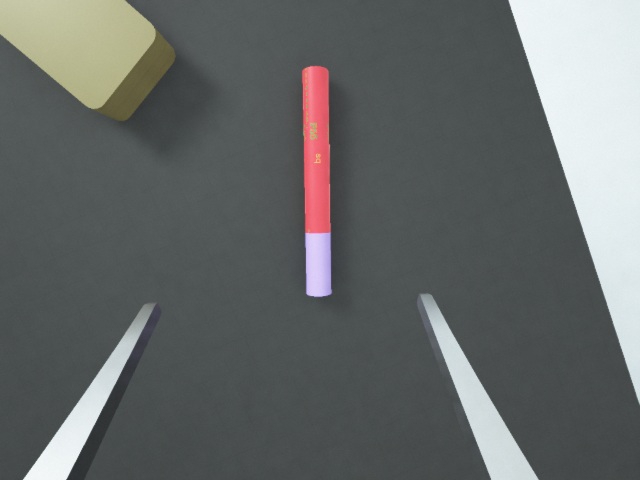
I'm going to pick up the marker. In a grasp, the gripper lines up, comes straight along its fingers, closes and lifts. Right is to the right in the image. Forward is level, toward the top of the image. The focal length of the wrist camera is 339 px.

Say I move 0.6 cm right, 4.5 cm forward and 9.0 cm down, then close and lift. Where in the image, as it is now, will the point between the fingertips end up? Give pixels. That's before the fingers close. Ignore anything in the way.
(310, 189)

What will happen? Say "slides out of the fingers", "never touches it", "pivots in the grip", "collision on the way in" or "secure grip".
never touches it

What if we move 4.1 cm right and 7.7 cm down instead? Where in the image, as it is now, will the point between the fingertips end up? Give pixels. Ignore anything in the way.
(369, 266)

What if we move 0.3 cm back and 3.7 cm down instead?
(295, 287)

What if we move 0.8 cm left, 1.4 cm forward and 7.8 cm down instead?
(284, 241)

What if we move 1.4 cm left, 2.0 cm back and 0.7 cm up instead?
(246, 365)
